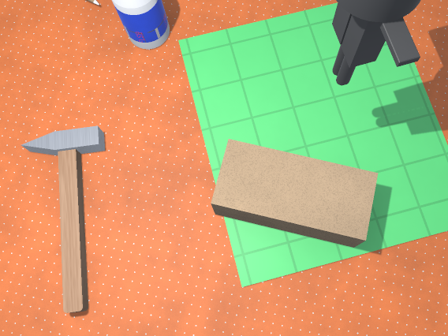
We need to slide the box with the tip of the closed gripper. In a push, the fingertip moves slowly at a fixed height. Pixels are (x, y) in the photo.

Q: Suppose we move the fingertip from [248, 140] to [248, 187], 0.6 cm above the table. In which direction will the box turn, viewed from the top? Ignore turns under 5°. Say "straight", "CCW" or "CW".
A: CCW
